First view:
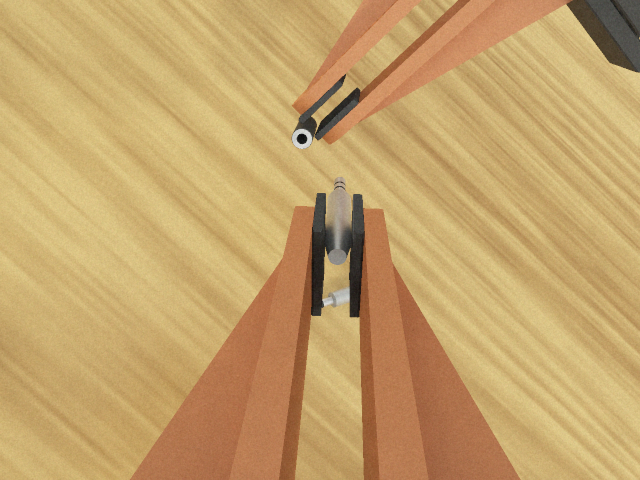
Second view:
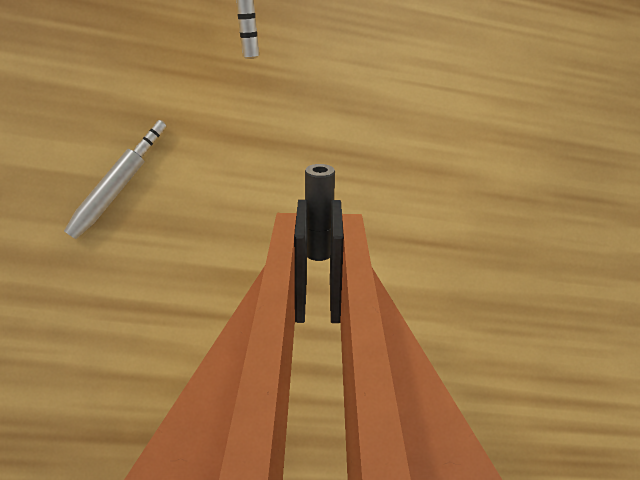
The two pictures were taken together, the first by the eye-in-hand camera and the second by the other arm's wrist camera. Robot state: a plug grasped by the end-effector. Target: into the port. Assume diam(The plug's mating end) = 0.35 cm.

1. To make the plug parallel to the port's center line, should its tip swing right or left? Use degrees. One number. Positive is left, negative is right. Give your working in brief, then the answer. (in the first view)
Tip at (339, 181)
30 mm back along its center line: (338, 225)
If it were straight, that would be at (337, 216)
The difference has a component of 1.5 px right
At about 3.91 px/mm, that's 1.5 / 3.91 = 0.4 mm
Its tail end leans asin(0.4 / 30) = 1° that way, so its tip points left
Answer: -1

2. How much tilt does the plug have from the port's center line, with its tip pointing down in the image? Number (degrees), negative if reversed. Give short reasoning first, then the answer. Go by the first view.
Tip at (339, 181)
30 mm back along its center line: (338, 225)
If it were straight, that would be at (337, 216)
The difference has a component of 9.8 px down in the image
At about 3.65 px/mm, that's 9.8 / 3.65 = 2.7 mm
Its tail end leans asin(2.7 / 30) = 5° that way, so its tip points up in the image
Answer: -5

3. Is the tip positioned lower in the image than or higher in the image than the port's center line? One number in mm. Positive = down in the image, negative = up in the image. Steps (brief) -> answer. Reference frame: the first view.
Tip at (339, 181), port at (302, 138)
Gap along the axis ≈ 27.2 mm
Pushed straight in, it lands at (341, 158)
Its miss has a component of 19.4 px down in the image
Scale that way ≈ 2.82 px/mm
Offset = 19.4 / 2.82 = 6.9 mm
Answer: 6.9
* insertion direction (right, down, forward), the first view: [0.05, -0.39, 0.92]
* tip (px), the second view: (251, 58)
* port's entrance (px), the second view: (320, 169)
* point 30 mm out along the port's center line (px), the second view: (322, 40)
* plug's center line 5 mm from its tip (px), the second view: (248, 32)
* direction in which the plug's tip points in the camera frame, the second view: [0.06, 0.88, 0.46]
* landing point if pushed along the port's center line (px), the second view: (257, 177)
